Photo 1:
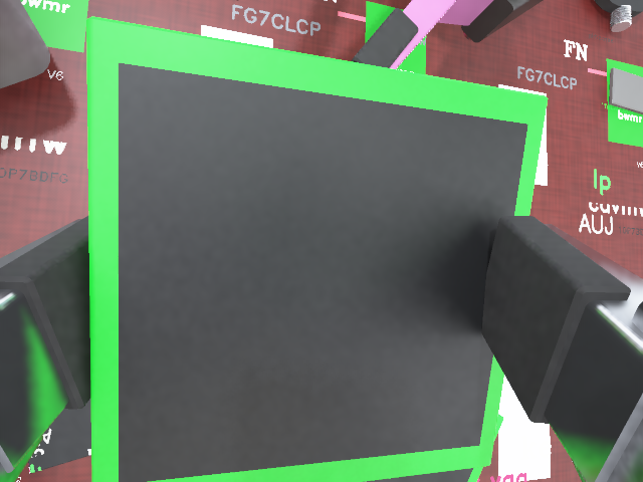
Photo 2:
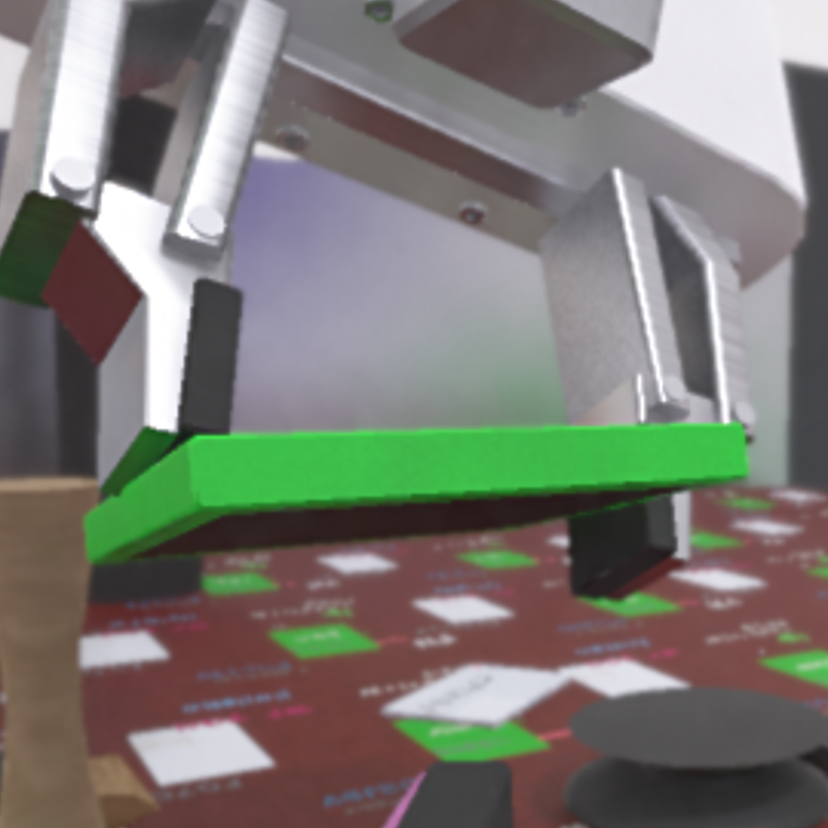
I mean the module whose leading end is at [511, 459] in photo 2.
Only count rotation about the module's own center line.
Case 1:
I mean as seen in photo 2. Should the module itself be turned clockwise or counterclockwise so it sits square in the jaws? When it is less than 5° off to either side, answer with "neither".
clockwise
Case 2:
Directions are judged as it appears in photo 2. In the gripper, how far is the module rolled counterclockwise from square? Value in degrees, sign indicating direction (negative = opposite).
16
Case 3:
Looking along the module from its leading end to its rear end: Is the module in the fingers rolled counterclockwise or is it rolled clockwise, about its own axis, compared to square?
counterclockwise
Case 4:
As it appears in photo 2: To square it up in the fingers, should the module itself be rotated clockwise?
yes
